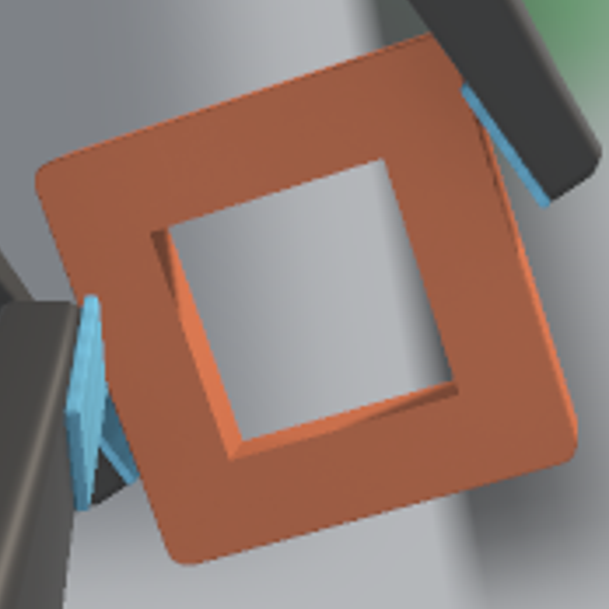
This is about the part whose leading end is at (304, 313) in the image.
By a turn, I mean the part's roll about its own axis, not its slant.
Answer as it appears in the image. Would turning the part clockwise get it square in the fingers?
no
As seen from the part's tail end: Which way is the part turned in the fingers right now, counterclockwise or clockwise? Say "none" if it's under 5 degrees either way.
counterclockwise
